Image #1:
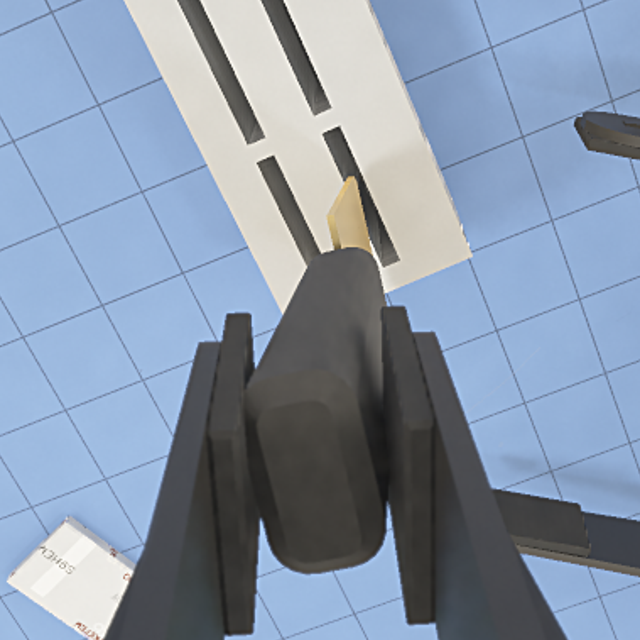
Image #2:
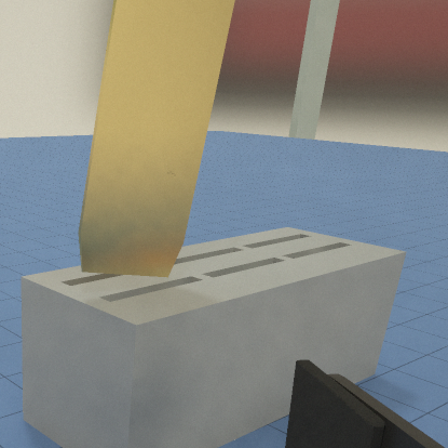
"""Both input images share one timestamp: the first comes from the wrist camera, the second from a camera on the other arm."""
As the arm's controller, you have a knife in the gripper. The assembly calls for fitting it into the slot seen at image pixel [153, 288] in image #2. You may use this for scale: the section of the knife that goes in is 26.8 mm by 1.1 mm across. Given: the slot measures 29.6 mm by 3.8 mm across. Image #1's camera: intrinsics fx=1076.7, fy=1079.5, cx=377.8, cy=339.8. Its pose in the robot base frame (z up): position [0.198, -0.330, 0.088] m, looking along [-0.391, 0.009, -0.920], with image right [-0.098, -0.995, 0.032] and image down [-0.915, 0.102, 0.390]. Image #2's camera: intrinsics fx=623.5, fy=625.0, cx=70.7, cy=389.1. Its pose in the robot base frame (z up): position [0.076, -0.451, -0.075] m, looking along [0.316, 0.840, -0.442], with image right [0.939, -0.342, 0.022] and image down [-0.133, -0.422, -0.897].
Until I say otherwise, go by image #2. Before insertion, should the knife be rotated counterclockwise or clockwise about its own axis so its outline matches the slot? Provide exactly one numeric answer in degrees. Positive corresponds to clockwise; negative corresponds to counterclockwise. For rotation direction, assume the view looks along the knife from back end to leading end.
-11.0
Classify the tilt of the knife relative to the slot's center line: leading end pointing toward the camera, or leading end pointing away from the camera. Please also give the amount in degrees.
toward, 6.4 deg
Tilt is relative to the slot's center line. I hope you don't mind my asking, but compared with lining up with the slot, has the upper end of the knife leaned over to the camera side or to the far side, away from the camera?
Far side
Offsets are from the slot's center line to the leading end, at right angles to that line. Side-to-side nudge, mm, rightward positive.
6.3 mm
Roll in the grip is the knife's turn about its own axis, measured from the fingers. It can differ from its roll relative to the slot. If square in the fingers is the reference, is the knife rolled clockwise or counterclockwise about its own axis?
counterclockwise
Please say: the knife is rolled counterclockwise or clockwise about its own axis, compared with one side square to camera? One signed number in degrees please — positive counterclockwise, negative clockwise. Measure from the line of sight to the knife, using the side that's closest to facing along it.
33.8
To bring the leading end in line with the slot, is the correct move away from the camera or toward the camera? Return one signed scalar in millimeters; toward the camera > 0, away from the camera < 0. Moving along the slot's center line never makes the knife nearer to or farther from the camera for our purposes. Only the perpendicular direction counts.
-3.6
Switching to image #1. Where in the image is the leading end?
(368,239)
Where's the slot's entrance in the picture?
(361,198)
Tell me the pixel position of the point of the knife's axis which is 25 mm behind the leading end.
(362,262)
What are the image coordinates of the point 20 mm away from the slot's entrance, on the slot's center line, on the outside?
(364,228)
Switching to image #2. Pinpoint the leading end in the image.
(126,274)
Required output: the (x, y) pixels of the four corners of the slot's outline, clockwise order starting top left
(98,297), (191,276), (203,279), (110,301)
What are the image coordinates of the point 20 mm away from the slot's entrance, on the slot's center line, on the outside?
(160,197)
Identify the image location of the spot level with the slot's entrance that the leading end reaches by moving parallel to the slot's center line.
(125,291)
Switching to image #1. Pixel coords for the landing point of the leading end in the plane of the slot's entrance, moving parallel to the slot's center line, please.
(367,233)
